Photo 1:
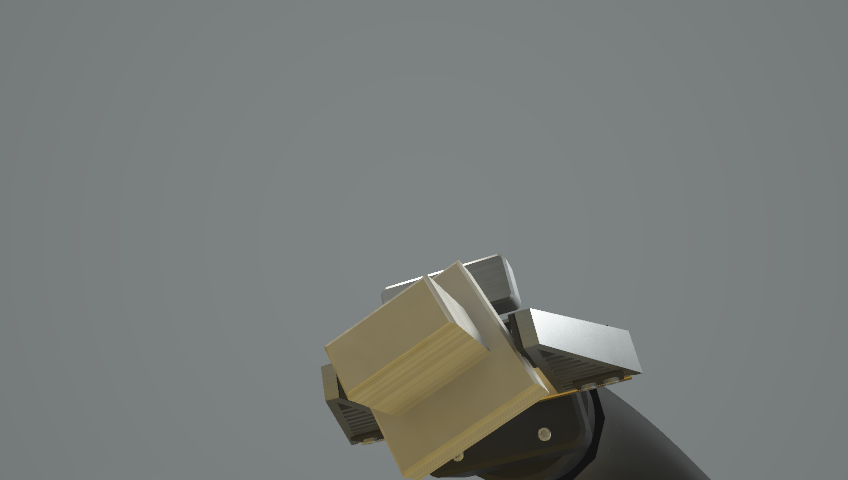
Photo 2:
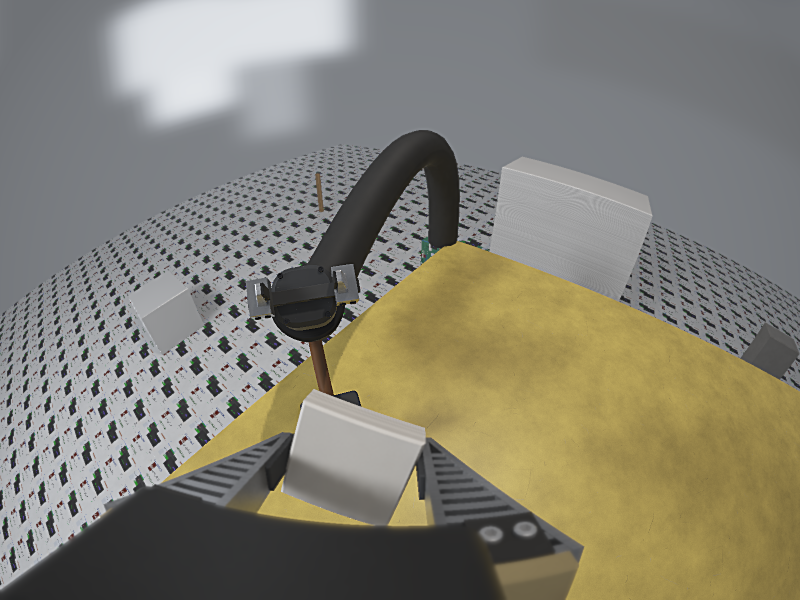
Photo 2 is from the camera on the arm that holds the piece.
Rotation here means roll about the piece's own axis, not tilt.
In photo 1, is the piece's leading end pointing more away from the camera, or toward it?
Toward

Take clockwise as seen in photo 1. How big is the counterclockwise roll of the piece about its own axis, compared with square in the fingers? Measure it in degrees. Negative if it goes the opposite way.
19

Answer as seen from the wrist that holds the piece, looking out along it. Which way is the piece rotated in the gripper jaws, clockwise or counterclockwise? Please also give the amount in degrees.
19° clockwise

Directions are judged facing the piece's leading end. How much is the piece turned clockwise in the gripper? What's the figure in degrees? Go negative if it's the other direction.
-19

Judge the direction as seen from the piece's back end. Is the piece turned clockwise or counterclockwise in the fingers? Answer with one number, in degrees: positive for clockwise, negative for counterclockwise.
19

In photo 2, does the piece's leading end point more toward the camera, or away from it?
Away
